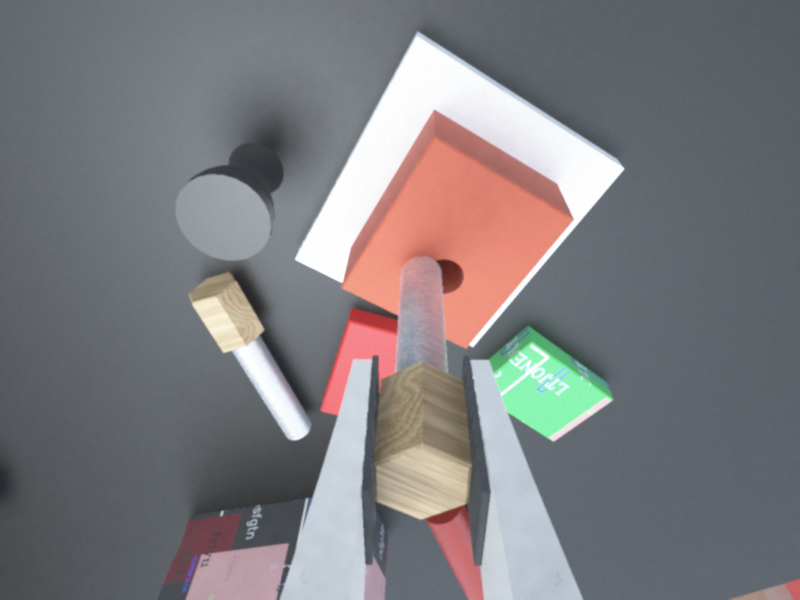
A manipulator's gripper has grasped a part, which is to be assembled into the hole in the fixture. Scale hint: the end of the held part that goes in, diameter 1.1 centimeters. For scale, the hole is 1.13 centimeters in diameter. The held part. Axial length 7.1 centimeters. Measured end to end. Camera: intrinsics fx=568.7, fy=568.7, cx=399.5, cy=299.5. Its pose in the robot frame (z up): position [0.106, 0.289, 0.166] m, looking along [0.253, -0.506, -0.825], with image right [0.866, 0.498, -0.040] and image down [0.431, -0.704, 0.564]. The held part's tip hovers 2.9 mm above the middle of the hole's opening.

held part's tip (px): (421, 274)
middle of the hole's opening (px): (443, 276)
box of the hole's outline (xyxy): [423, 259, 463, 293]
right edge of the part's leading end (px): (441, 273)
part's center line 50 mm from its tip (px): (421, 398)
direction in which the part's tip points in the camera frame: [0.03, -0.52, 0.85]
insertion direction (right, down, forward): [0.04, -0.56, 0.82]
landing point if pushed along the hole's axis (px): (421, 268)

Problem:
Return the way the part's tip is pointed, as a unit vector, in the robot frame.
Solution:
[0.02, -0.05, -1.00]

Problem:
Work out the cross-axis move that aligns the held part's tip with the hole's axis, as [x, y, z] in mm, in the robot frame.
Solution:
[6.6, 0.9, 0.0]

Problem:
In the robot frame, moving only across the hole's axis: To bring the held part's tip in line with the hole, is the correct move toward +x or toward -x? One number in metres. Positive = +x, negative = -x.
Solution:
0.0066

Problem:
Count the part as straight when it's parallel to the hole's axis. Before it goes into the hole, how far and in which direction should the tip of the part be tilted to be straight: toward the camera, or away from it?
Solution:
3° toward the camera

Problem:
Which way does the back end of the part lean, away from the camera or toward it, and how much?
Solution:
Toward the camera, 3 degrees.

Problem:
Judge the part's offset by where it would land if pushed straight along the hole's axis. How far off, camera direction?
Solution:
2.7 mm too close to the camera.

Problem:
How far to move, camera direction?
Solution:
2.7 mm away from the camera.

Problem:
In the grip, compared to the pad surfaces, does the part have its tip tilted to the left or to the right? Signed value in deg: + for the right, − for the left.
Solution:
1

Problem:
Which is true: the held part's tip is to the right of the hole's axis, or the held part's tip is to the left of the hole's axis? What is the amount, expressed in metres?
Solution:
left, 0.0061 m
